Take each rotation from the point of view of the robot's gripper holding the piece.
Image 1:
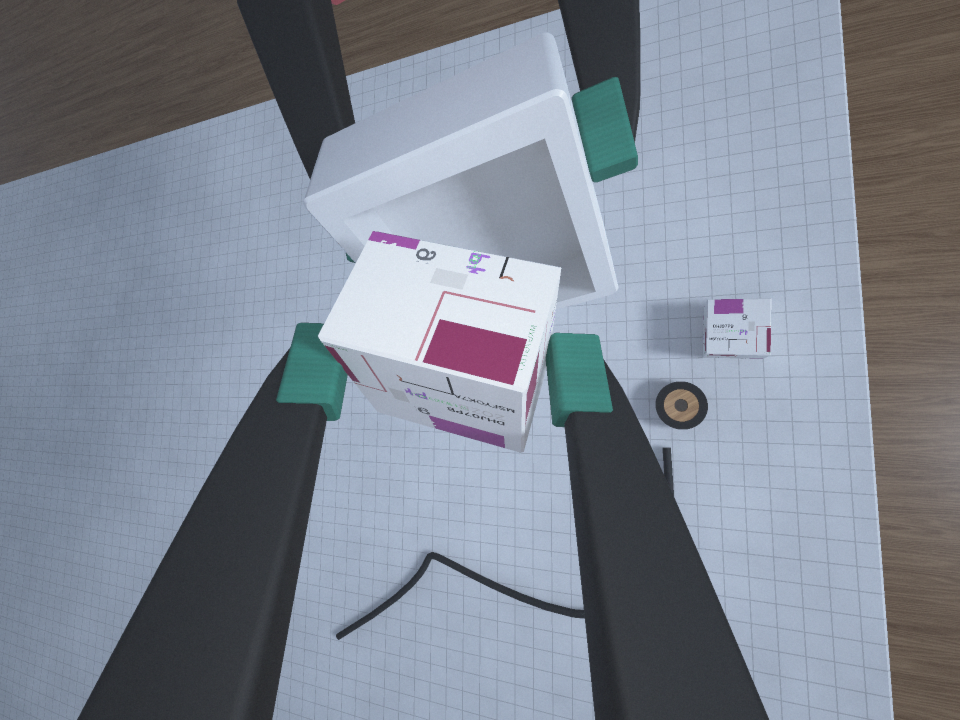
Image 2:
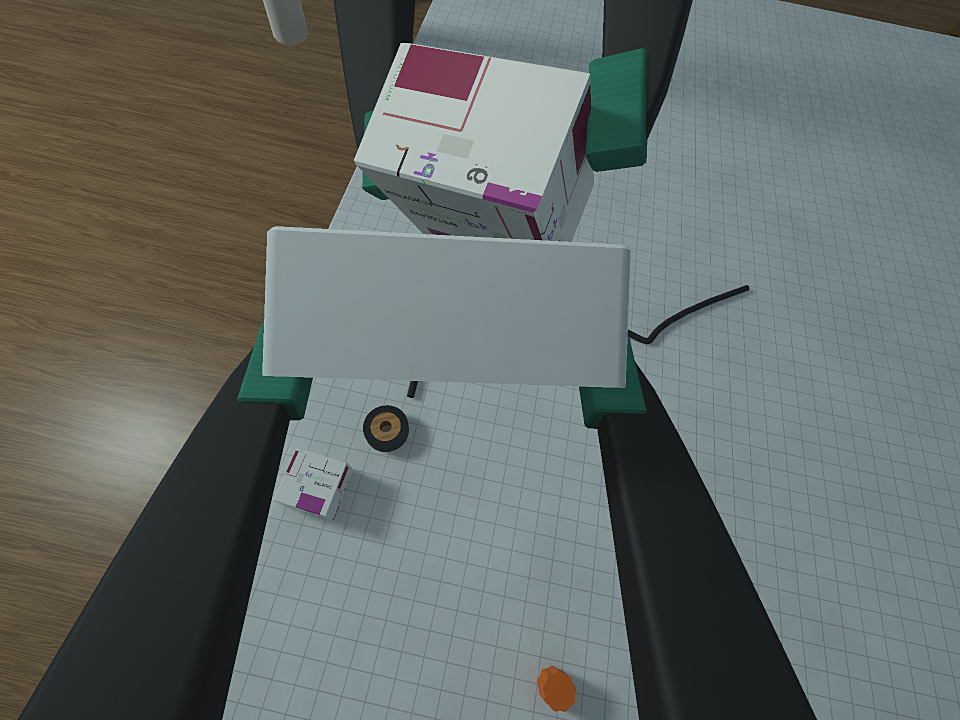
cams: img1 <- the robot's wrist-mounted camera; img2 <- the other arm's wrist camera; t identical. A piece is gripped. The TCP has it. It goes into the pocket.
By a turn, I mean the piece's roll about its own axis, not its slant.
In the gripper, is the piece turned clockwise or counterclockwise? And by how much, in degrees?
Counterclockwise, 9°
